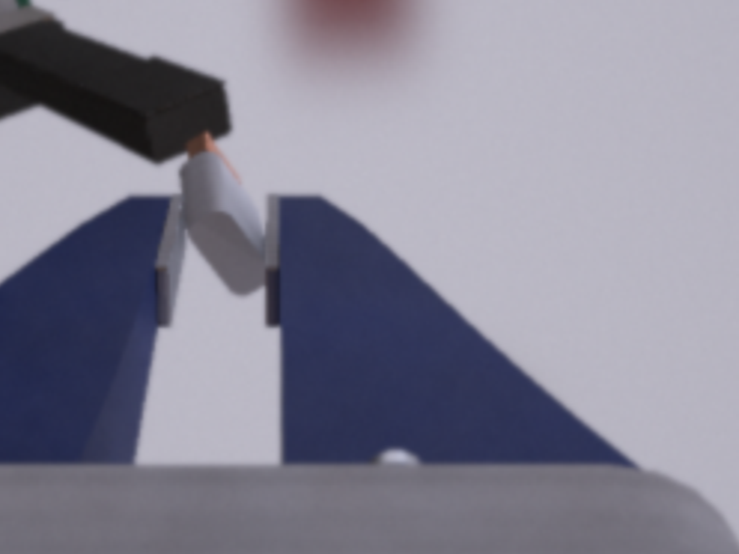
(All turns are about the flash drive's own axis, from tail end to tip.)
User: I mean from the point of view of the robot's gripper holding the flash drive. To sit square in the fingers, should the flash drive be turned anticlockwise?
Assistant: no
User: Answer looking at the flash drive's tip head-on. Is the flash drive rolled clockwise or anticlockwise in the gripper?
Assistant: clockwise
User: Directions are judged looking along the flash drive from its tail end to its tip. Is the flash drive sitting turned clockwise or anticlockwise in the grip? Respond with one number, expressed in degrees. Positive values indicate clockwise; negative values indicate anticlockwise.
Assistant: -31
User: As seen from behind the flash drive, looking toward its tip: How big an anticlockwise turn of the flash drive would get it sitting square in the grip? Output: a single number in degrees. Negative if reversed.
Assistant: -31
